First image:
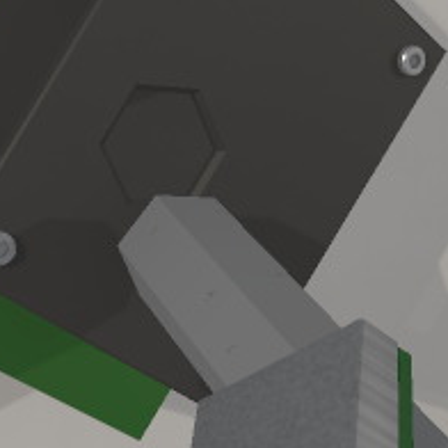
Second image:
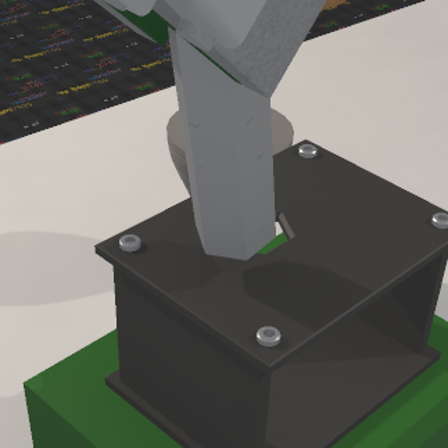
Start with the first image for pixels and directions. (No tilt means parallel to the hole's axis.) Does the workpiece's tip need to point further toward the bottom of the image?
Yes
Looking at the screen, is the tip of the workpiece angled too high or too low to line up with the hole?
Too high
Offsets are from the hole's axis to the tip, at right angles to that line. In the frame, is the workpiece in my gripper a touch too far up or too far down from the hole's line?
down
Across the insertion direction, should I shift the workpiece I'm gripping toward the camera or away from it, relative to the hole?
I should shift it toward the camera.
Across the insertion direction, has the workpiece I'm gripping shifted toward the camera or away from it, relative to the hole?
It has shifted away from the camera.
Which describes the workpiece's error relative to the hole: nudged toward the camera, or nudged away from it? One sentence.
It's nudged away from the camera.
